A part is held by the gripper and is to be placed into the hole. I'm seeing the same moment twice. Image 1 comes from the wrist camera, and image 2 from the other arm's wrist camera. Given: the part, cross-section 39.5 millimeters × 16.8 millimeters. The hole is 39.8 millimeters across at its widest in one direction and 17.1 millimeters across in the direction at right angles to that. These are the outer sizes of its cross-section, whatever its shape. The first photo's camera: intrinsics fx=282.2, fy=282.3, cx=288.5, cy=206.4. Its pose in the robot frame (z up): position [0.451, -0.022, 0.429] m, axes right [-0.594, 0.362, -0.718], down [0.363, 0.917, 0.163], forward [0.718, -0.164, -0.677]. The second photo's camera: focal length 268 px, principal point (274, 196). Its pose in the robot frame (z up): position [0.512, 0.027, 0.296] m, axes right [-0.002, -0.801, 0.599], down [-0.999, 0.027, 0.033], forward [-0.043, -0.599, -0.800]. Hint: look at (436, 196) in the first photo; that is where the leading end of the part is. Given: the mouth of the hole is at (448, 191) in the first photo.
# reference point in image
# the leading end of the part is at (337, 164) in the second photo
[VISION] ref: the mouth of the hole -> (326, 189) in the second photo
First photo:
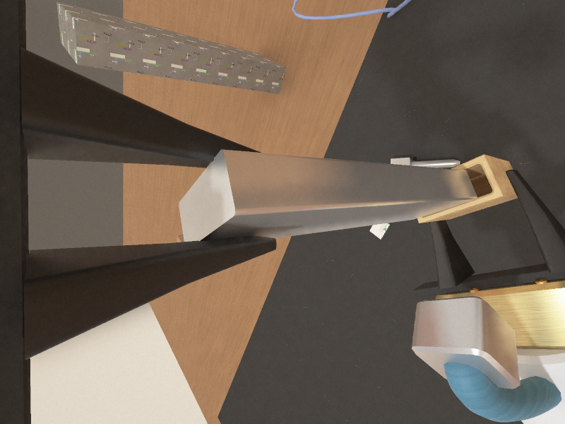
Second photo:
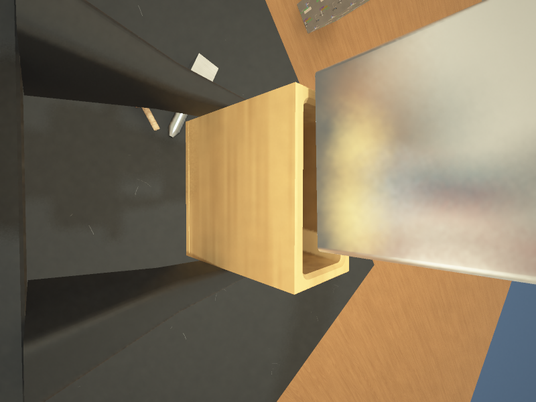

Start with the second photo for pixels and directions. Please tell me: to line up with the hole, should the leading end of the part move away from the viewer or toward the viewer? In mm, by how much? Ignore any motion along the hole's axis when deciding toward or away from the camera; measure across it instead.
0 mm

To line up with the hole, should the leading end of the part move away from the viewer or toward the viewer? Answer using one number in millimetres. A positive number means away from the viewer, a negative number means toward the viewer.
0

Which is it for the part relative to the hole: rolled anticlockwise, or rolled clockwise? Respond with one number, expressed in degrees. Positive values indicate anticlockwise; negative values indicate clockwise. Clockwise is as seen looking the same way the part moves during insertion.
-1

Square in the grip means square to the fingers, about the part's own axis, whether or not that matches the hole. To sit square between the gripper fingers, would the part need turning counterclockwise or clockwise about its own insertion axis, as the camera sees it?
Clockwise

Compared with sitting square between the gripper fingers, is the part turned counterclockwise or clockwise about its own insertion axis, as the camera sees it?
Counterclockwise
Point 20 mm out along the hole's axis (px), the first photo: (433, 191)
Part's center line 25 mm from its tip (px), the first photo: (414, 197)
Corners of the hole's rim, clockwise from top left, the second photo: (306, 100), (345, 115), (343, 262), (305, 276)
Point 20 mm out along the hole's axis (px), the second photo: (413, 189)
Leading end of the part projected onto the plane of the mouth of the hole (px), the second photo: (325, 164)
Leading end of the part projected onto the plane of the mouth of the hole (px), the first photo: (438, 196)
